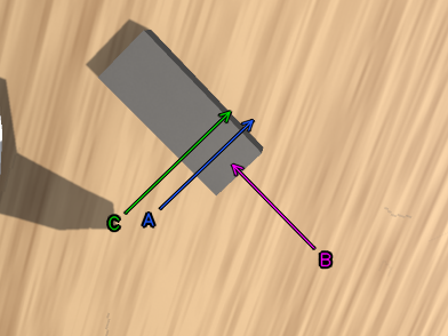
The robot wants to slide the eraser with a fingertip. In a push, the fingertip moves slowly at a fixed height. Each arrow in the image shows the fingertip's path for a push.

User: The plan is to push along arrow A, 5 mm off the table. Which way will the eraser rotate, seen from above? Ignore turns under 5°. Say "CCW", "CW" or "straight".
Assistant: CCW
